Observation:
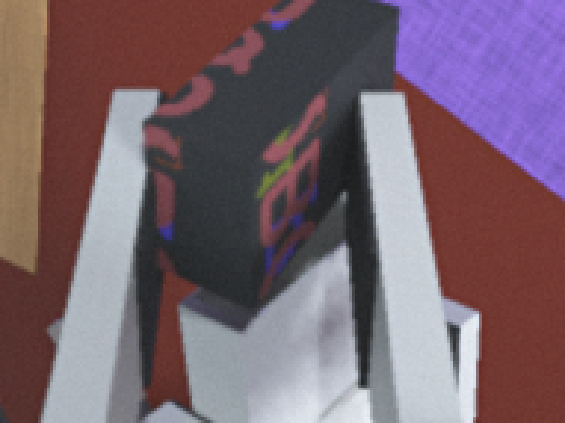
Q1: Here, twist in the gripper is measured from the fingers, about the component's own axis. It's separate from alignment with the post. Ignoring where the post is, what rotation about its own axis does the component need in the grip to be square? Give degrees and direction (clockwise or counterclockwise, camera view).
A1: 30° counterclockwise

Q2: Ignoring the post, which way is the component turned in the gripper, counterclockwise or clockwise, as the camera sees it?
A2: It's turned clockwise in the gripper.

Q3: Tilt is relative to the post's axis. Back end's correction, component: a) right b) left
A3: b

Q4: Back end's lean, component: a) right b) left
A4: a

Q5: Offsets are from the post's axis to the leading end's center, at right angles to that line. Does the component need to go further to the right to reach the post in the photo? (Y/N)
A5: Y

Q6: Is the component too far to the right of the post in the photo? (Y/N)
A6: N

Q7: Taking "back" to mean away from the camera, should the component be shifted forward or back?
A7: back

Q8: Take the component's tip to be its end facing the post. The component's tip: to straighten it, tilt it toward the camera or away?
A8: Toward, by 9°.

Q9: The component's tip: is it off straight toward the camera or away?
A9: Away, by 9°.

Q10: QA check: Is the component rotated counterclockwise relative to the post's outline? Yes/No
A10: Yes

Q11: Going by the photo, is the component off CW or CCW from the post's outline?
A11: It's off 9° CCW.

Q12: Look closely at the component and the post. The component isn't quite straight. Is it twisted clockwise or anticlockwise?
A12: anticlockwise
